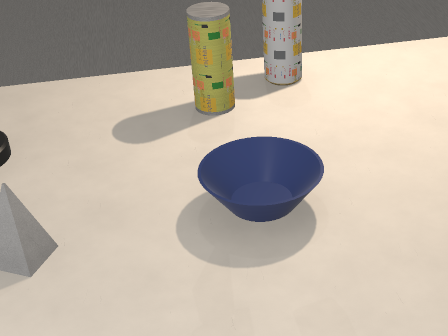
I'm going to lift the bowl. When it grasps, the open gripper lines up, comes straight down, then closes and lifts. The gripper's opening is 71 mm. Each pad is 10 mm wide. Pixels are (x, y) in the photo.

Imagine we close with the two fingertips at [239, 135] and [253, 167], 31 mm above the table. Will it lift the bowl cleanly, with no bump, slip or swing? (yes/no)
no
